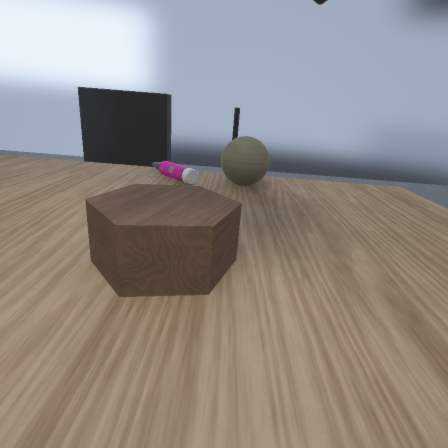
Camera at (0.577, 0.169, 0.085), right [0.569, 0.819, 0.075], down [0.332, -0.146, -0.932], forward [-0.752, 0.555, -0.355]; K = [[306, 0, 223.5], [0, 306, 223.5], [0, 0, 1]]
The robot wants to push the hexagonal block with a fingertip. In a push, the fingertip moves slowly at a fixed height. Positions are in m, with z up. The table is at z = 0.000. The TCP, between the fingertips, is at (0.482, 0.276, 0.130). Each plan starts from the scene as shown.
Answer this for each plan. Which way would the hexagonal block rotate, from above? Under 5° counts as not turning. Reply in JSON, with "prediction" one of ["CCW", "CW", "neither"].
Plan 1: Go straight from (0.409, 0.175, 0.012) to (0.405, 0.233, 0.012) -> {"prediction": "CW"}
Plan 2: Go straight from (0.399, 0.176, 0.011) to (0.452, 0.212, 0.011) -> {"prediction": "CCW"}
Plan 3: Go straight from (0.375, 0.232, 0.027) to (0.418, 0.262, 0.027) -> {"prediction": "CW"}
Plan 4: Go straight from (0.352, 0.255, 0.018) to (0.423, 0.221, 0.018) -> {"prediction": "CCW"}
